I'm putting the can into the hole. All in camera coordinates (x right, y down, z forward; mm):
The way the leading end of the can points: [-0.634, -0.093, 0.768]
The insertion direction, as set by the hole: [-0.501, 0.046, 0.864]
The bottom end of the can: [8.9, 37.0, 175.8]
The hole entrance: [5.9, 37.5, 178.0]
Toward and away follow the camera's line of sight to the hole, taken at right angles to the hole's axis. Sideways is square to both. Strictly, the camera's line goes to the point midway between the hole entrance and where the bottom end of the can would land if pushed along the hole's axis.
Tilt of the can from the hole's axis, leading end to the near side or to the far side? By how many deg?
11° to the near side
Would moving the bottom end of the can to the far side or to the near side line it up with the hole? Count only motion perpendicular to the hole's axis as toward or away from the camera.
Near side
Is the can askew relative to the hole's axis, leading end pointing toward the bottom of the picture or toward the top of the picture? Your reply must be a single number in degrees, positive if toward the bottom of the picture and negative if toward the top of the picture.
-5
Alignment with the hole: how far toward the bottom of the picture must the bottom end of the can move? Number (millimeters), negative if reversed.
1
